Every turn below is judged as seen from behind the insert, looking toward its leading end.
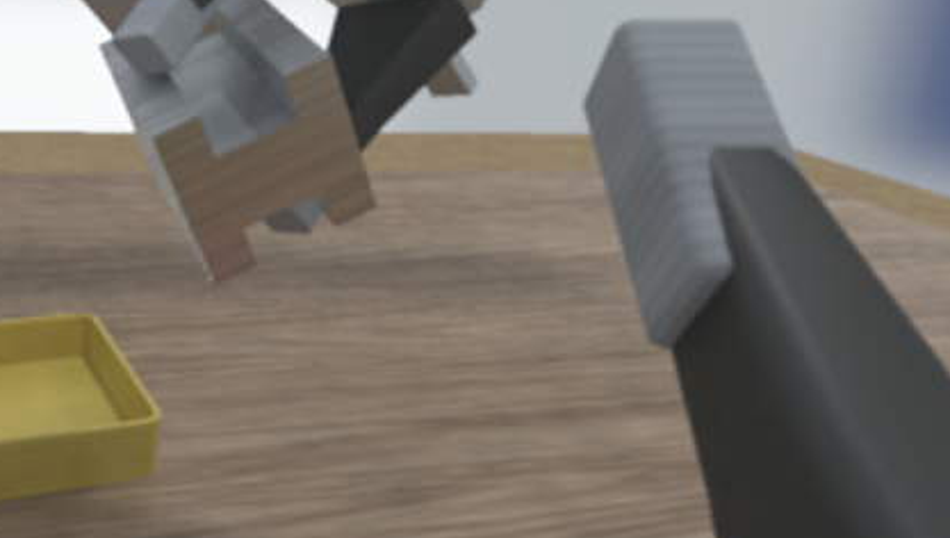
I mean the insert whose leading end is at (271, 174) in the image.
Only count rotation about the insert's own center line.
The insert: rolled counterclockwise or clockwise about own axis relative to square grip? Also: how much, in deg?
16° counterclockwise
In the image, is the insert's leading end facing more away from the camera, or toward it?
Toward
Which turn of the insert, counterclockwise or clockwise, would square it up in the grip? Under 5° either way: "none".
Clockwise
